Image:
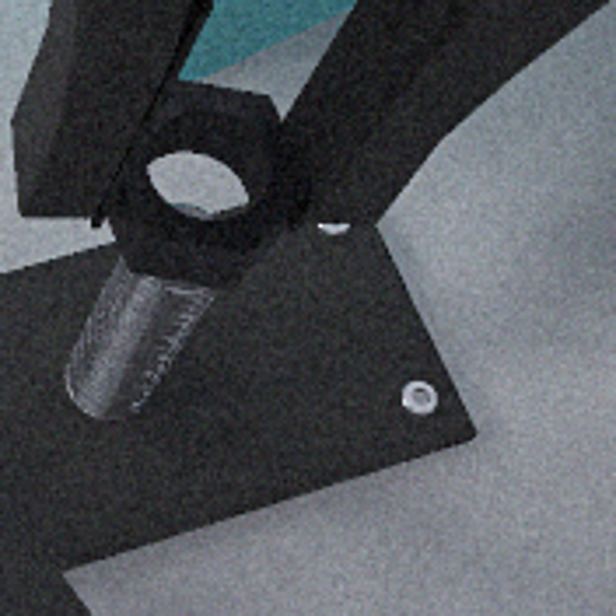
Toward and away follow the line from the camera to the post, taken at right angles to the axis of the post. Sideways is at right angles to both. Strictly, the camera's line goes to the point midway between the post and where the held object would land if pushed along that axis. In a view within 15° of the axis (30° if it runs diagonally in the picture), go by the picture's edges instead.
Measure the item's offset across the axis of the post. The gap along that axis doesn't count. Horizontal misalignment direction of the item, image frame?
left
